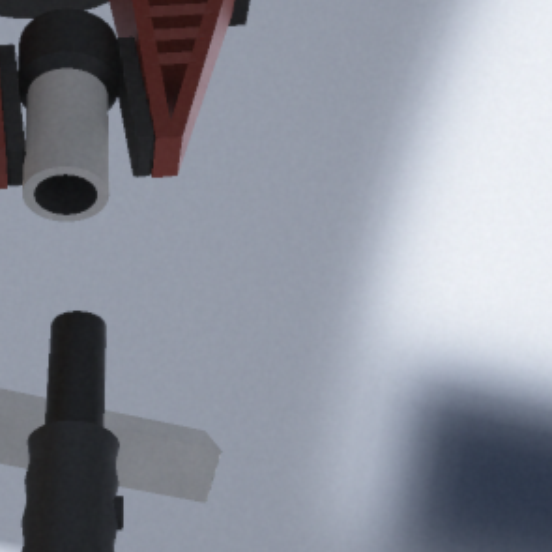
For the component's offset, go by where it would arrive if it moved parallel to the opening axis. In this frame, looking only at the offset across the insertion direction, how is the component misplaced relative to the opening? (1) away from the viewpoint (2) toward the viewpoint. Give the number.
1
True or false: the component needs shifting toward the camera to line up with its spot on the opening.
True
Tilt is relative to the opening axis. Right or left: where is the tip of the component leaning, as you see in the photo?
right
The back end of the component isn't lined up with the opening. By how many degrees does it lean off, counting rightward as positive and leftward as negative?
-1.9°
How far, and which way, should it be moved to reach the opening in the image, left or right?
1.8 mm left
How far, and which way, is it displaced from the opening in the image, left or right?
1.8 mm right
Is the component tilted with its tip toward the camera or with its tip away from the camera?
It's tilted 3.0° with its tip toward the camera.
